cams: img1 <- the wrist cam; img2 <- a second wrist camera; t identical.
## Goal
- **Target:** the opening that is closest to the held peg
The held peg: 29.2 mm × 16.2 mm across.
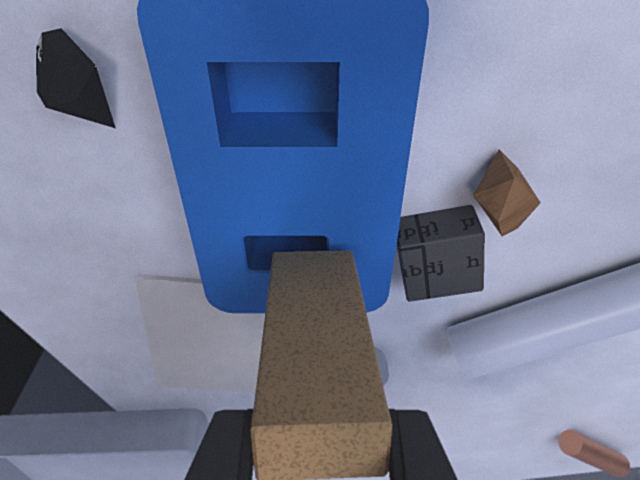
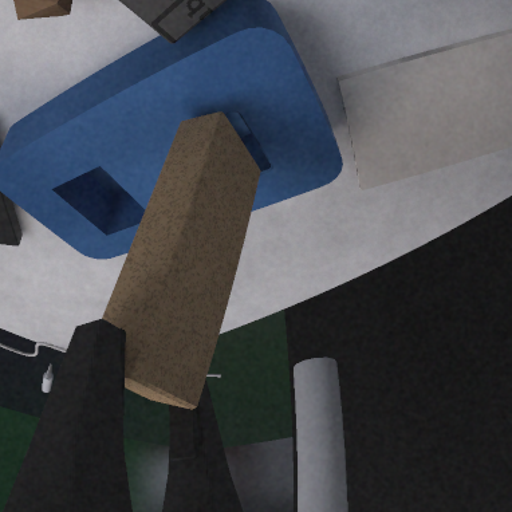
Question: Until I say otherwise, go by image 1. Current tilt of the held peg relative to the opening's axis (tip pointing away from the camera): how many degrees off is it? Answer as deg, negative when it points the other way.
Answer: 16

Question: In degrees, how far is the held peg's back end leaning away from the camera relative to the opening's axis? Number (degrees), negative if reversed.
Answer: -16

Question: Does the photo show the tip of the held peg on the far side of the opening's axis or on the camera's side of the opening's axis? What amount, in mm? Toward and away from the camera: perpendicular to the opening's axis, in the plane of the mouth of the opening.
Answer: 0 mm

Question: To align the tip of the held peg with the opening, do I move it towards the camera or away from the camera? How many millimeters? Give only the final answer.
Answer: 0 mm

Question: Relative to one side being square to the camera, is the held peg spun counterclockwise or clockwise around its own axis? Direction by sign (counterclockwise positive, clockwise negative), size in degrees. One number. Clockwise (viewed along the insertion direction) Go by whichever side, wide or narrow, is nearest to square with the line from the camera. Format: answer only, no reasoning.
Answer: -2

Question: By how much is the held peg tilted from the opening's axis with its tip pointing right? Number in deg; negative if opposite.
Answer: -1
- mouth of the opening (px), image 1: [286, 254]
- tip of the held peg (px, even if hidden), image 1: [313, 269]
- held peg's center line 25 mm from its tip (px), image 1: [314, 307]
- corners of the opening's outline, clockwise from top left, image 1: [242, 237], [327, 236], [326, 271], [247, 271]
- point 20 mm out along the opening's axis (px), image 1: [283, 294]
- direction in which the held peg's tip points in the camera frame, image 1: [-0.04, -0.42, 0.91]
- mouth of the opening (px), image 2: [233, 151]
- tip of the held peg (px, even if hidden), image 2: [222, 145]
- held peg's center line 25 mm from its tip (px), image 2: [203, 206]
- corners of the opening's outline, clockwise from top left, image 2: [189, 132], [236, 111], [272, 168], [230, 185]
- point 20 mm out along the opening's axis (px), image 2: [236, 193]
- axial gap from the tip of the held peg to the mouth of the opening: 7 mm
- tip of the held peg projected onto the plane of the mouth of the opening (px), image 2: [221, 131]
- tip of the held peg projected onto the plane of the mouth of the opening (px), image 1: [313, 256]

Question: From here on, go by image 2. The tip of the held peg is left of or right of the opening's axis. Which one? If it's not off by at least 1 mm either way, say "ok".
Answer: left

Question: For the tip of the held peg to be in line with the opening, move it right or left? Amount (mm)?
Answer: 4 mm right

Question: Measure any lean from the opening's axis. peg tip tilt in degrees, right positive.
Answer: 16

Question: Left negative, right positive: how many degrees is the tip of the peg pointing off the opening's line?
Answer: 16°
